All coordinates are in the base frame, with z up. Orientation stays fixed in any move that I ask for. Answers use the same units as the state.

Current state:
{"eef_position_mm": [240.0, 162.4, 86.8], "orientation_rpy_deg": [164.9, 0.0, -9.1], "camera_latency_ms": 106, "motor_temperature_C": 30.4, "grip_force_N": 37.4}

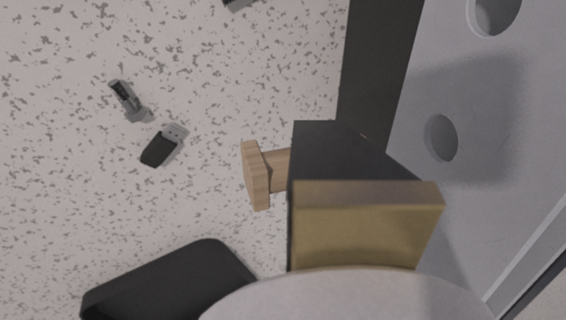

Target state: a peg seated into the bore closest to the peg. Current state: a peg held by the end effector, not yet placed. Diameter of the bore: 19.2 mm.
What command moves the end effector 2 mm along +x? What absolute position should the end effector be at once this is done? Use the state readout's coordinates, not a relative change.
[242.0, 162.4, 86.8]

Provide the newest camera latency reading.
106 ms
